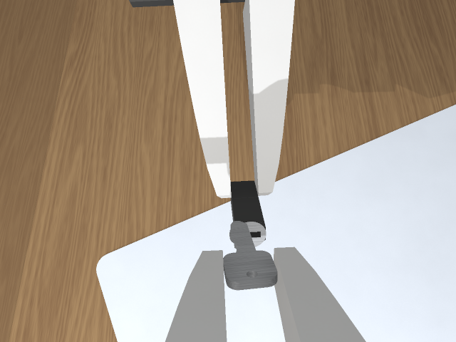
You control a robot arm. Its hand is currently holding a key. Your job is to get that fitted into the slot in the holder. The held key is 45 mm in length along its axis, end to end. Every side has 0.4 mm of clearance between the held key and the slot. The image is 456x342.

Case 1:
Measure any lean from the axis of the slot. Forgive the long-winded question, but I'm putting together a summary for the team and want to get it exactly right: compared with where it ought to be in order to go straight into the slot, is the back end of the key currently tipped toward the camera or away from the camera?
Toward

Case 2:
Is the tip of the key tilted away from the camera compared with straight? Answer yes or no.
yes

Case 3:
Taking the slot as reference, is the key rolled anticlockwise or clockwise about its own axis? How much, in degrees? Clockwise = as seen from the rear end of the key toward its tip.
0 degrees

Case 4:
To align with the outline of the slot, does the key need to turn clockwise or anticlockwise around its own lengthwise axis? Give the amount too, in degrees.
0 degrees

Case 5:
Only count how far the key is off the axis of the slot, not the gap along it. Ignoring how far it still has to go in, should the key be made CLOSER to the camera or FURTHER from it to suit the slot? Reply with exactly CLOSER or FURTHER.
FURTHER

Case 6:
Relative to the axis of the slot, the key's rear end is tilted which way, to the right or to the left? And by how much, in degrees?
5 degrees right

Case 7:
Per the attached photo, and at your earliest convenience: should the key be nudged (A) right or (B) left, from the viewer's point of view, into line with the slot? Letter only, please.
A

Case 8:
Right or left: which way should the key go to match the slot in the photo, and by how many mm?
Right, 6 mm
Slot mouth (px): (250, 234)
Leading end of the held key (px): (236, 223)
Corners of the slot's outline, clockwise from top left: (240, 232), (260, 231), (260, 237), (240, 238)
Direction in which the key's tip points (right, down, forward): [-0.12, -0.35, 0.93]
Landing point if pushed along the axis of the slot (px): (235, 221)
